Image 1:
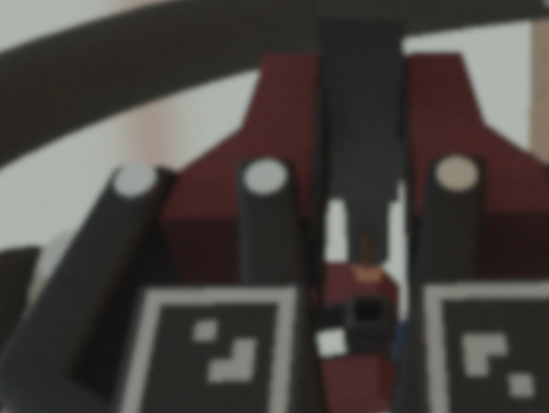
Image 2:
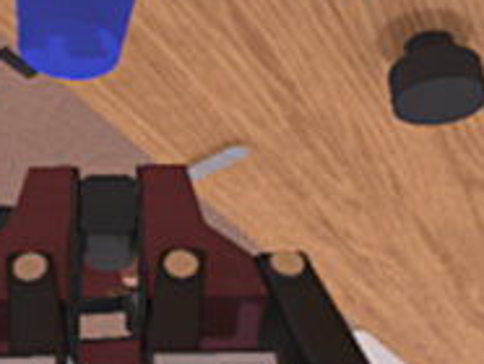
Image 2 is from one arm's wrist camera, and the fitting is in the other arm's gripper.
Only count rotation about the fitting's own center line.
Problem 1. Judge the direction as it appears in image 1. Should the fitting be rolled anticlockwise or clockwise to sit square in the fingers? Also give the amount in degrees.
anticlockwise, 2°
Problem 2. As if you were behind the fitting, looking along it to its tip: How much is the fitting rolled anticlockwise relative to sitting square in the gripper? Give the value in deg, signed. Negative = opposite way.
-2
